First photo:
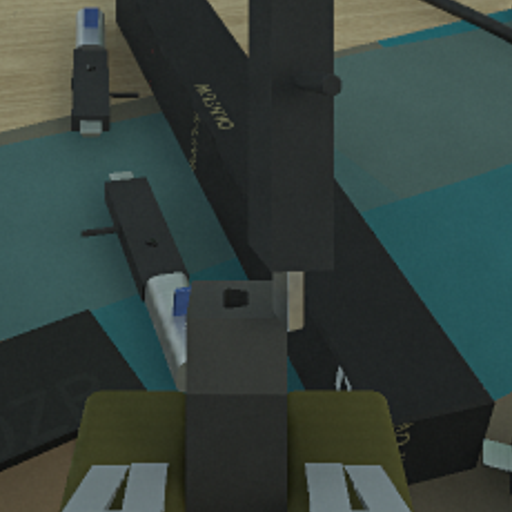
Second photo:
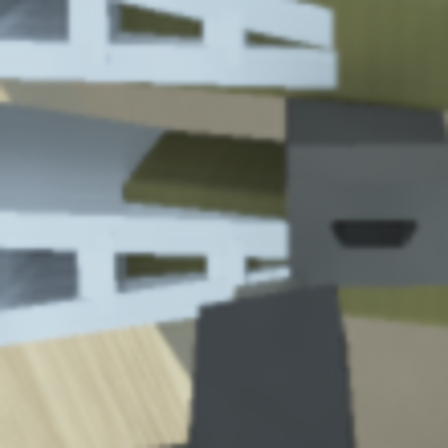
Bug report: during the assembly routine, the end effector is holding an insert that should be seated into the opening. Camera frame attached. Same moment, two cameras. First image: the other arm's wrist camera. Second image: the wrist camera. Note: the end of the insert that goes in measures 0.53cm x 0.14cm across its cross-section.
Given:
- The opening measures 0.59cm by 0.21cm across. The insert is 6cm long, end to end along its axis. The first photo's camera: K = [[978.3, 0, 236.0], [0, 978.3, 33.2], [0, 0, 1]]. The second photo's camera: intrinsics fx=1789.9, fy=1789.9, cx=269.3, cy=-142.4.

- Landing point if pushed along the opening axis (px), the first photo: (288, 323)
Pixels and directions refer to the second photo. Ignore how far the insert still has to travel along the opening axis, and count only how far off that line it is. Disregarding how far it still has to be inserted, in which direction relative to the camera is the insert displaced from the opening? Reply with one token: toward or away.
away
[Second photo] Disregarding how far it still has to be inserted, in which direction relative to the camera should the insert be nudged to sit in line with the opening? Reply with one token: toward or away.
toward
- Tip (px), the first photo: (288, 321)
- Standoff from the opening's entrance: 0.2 mm
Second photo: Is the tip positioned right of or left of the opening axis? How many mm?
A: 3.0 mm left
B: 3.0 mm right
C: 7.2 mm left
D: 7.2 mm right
C
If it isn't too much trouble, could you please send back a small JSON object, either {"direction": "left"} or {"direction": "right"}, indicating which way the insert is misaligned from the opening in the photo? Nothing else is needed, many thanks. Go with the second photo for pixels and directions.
{"direction": "left"}
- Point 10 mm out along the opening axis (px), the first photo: (236, 177)
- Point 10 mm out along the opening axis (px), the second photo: (383, 306)
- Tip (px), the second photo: (272, 288)
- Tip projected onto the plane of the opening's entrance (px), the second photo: (272, 287)
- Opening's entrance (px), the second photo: (374, 234)
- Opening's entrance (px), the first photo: (236, 298)
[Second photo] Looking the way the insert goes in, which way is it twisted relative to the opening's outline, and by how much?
Counterclockwise, 10°
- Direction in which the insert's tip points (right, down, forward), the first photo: [0.00, 1.00, 0.00]
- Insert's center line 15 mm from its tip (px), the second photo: (273, 408)
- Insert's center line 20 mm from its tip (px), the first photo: (288, 58)
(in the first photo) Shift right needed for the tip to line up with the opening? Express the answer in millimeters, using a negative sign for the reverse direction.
-4.2
